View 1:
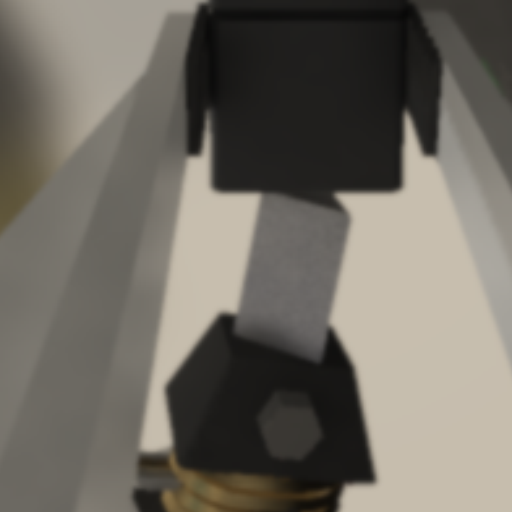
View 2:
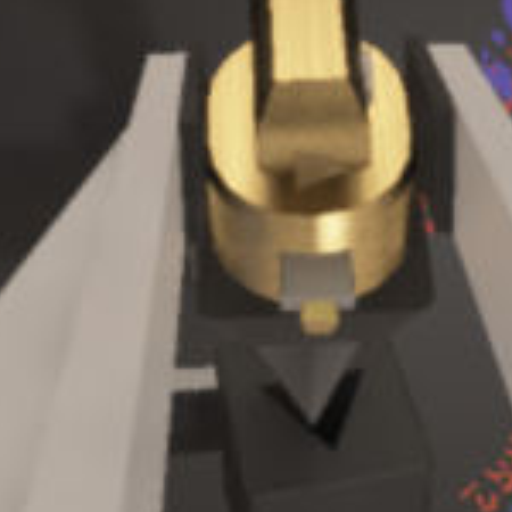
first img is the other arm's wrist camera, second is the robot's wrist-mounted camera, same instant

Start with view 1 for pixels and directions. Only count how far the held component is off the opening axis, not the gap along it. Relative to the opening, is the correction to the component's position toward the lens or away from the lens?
Away from the lens
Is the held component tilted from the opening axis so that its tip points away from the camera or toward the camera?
away
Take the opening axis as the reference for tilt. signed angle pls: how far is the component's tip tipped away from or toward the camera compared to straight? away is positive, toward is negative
+3.0°
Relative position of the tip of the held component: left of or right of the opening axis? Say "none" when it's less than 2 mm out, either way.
none
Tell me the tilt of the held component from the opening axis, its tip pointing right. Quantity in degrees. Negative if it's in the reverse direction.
10.9
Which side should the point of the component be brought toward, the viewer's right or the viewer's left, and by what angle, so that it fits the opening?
The viewer's left, 10.9°
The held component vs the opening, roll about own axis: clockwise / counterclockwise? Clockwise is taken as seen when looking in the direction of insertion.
clockwise
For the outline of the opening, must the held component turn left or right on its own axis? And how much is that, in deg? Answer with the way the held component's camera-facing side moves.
left, 10.0 deg
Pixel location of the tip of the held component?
(314, 196)
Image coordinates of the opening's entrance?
(303, 167)
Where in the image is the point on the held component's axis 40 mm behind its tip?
(257, 470)
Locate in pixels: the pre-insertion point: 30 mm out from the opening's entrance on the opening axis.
(302, 375)
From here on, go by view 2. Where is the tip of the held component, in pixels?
(309, 372)
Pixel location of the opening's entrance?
(318, 401)
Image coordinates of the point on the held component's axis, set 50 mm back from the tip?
(307, 93)
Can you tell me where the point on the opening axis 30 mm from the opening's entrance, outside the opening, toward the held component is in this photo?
(318, 215)
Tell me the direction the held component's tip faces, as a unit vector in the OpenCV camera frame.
[0.04, 0.66, 0.75]
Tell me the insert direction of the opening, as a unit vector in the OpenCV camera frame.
[0.03, 0.79, 0.61]
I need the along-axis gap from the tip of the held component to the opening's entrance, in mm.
3.8 mm
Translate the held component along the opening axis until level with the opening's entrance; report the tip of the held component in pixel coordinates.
(309, 393)
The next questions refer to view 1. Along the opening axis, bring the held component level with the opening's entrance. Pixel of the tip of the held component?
(314, 169)
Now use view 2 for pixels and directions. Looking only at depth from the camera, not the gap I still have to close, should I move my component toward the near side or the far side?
Toward the near side.
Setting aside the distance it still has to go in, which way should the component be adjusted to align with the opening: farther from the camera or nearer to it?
Nearer
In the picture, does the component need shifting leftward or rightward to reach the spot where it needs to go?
It needs shifting rightward.
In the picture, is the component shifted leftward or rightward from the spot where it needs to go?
It's shifted leftward.
